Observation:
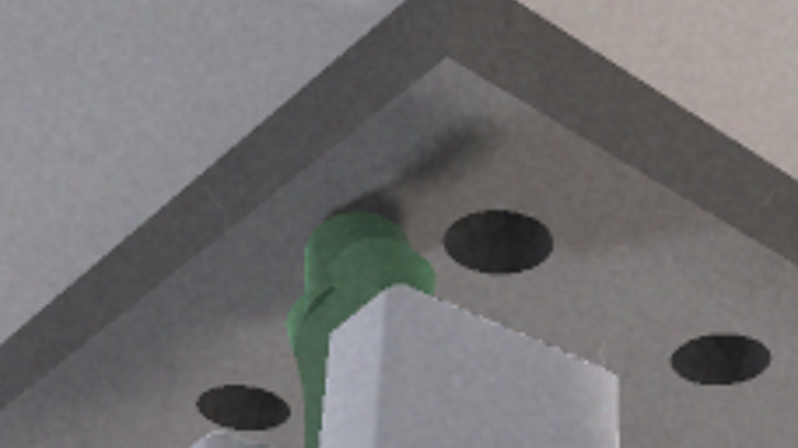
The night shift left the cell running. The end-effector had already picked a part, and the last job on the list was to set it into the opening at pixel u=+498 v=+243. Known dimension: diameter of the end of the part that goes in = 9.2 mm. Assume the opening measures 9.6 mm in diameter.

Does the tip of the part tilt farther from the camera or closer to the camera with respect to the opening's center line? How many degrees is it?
Farther, 20 degrees
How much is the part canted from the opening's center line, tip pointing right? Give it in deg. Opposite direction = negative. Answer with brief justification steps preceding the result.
Tip at (358, 254)
10 mm back along its center line: (361, 325)
If it were straight, that would be at (349, 353)
The difference has a component of 11.4 px right
At about 12.32 px/mm, that's 11.4 / 12.32 = 0.9 mm
Its tail end leans asin(0.9 / 10) = 5° that way, so its tip points left
=> -5
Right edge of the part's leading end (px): (409, 254)
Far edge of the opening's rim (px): (494, 274)
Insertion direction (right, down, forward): [0.03, -0.84, 0.55]
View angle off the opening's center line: 54 degrees
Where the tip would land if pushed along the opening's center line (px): (360, 238)
